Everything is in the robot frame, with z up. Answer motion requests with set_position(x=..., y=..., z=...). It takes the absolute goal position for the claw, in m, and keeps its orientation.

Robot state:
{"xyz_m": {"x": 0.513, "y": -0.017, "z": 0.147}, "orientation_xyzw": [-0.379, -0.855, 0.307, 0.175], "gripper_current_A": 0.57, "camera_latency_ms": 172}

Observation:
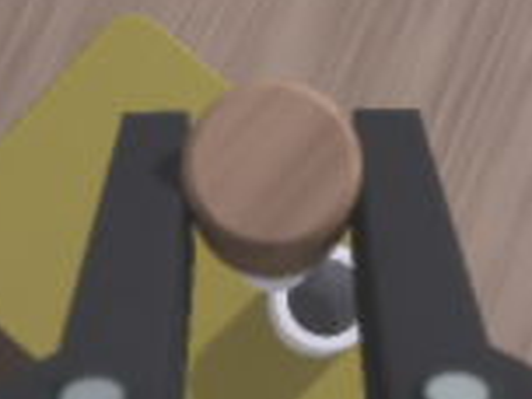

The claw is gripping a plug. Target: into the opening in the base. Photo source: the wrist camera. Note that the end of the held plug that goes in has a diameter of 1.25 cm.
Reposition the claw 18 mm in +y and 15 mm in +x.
set_position(x=0.528, y=0.001, z=0.147)
